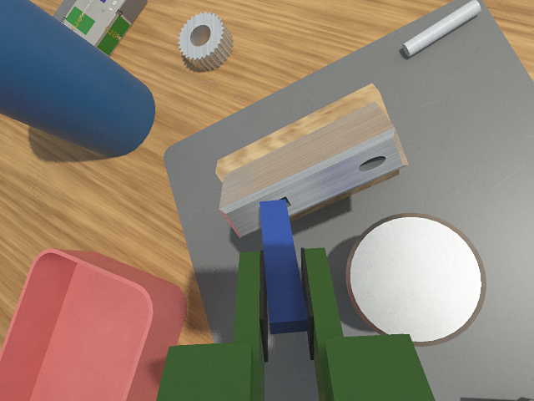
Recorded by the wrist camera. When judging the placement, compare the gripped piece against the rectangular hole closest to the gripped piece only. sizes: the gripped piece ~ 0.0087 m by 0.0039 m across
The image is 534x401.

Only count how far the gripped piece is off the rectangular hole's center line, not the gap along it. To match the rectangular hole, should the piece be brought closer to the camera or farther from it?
Farther

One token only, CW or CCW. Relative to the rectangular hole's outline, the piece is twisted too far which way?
CW

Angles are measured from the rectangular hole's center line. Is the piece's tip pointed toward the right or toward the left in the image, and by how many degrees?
Toward the left, 2°

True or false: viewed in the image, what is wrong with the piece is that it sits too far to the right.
False

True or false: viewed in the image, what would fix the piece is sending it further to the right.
True

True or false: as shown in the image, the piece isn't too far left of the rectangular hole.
False
